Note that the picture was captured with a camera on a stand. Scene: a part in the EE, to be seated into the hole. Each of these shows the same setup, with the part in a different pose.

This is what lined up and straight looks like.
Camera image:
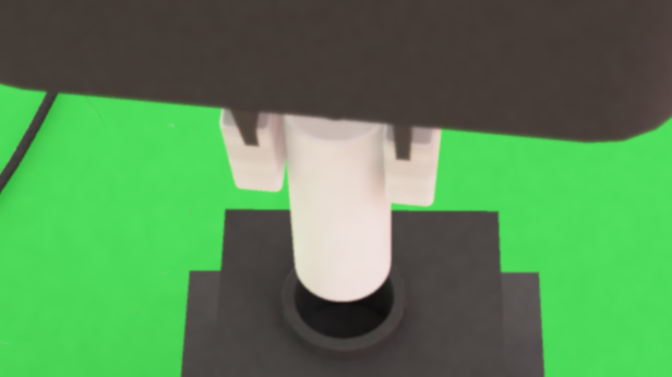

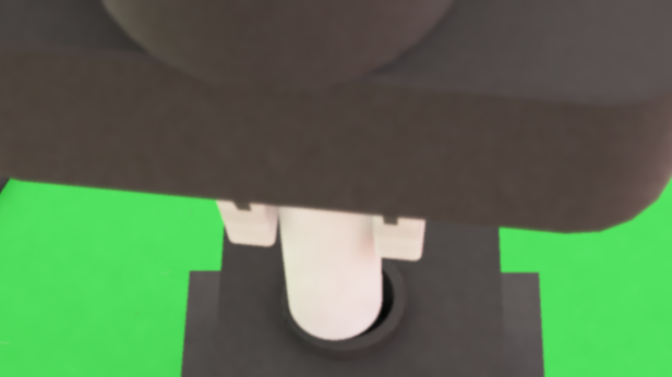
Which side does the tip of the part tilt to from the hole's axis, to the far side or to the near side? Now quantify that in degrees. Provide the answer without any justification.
far side, 3.4°
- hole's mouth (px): (344, 295)
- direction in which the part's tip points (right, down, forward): [-0.03, 0.47, 0.88]

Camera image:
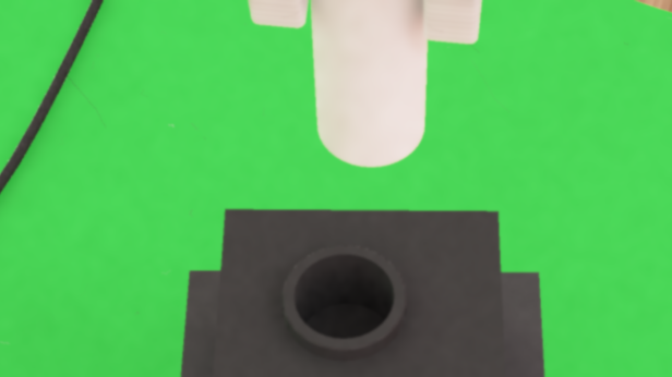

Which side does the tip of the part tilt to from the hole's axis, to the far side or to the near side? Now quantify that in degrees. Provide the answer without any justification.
0.0°
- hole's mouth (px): (344, 295)
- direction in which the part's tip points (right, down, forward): [-0.03, 0.53, 0.85]

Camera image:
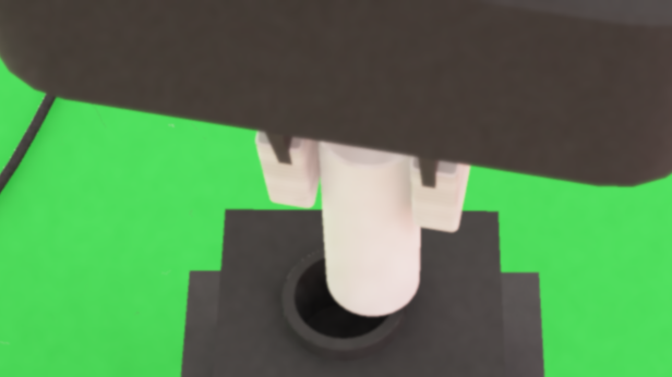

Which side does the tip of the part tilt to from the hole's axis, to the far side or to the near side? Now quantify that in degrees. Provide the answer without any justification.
far side, 0.3°
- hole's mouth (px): (344, 295)
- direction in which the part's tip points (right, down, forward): [-0.03, 0.52, 0.85]

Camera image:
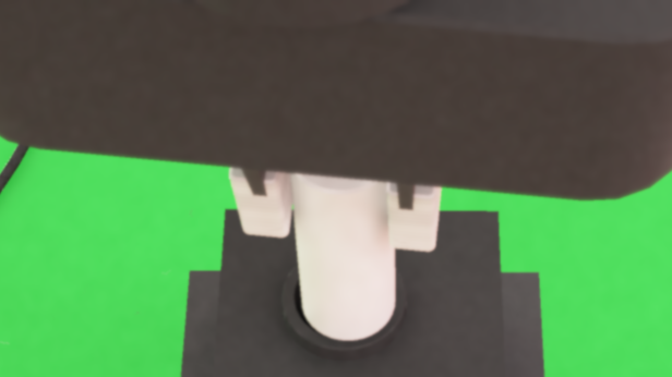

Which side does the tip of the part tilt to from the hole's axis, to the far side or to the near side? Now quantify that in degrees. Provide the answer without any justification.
near side, 0.2°
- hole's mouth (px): (344, 295)
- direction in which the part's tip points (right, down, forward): [-0.03, 0.53, 0.85]

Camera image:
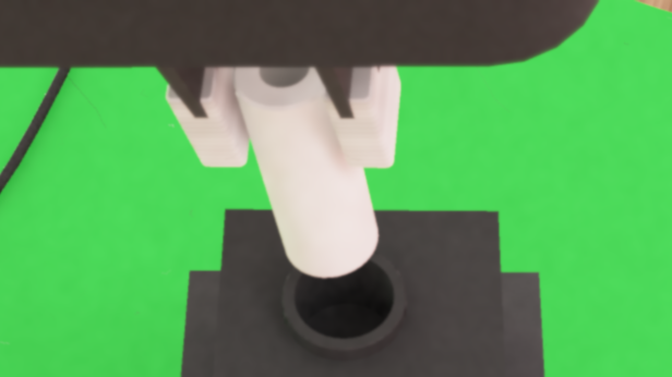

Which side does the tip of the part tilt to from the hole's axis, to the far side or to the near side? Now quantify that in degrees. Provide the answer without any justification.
near side, 3.1°
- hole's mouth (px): (344, 295)
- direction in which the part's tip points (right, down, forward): [0.10, 0.56, 0.82]

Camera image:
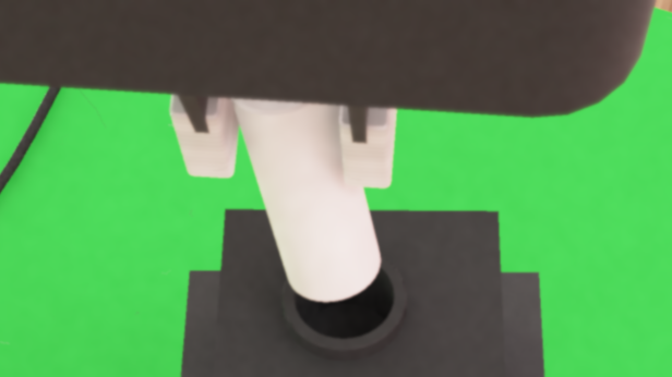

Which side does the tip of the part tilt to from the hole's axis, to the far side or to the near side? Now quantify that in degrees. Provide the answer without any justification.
near side, 9.6°
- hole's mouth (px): (344, 295)
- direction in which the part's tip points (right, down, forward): [0.13, 0.64, 0.75]

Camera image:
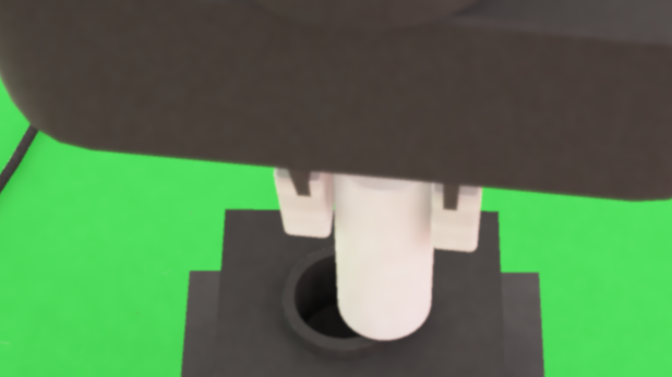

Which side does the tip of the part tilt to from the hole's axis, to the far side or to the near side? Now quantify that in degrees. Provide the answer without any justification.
0.0°
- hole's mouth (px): (344, 295)
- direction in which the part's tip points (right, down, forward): [-0.03, 0.53, 0.85]
